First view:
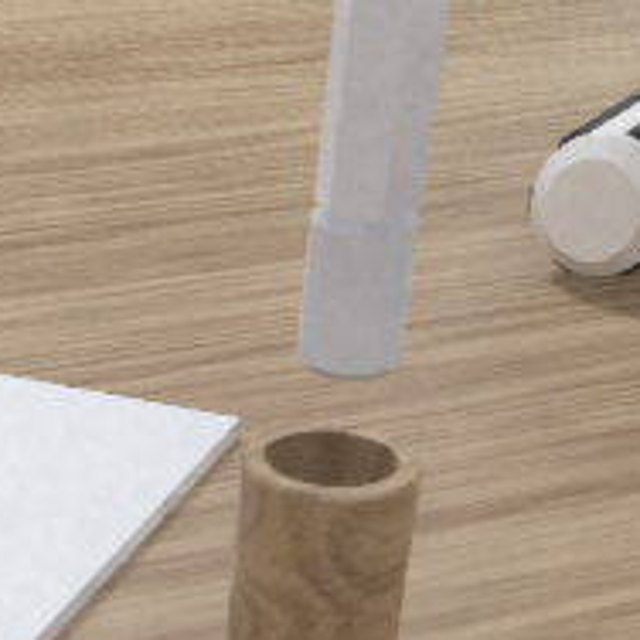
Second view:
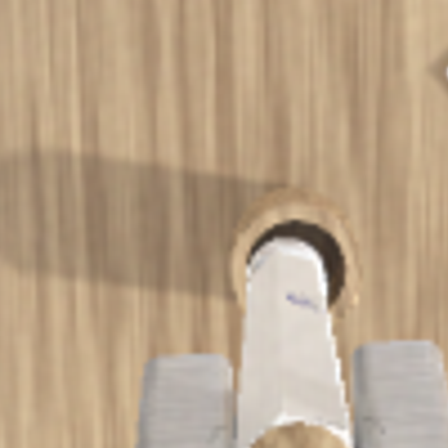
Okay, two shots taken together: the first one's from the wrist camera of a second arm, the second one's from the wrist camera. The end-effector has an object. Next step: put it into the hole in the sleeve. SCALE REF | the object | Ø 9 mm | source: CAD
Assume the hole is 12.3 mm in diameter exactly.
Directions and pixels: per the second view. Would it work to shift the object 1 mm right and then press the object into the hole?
Yes. It's already straight, so go ahead.
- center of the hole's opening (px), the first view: [331, 458]
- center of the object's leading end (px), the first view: [347, 366]
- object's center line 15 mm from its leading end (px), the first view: [368, 189]
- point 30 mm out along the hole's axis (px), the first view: [371, 109]
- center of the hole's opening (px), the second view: [296, 270]
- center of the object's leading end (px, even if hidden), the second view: [286, 276]
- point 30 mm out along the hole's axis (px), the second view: [299, 299]
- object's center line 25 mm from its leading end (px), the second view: [287, 301]
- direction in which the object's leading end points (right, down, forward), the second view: [-0.02, -0.25, 0.97]
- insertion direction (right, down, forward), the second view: [-0.02, -0.24, 0.97]
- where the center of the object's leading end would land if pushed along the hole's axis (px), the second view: [285, 268]
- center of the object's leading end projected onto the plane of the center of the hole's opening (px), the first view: [335, 464]
